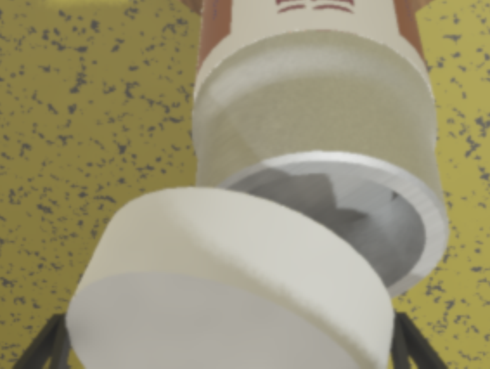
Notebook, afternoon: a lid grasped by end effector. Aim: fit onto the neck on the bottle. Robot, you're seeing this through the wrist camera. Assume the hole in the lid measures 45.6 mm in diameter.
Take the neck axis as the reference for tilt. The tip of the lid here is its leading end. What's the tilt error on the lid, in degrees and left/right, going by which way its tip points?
15° right
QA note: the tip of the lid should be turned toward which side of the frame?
Left
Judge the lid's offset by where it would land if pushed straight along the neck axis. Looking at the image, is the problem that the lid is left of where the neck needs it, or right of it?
It's left of it.
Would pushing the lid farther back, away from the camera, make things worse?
No
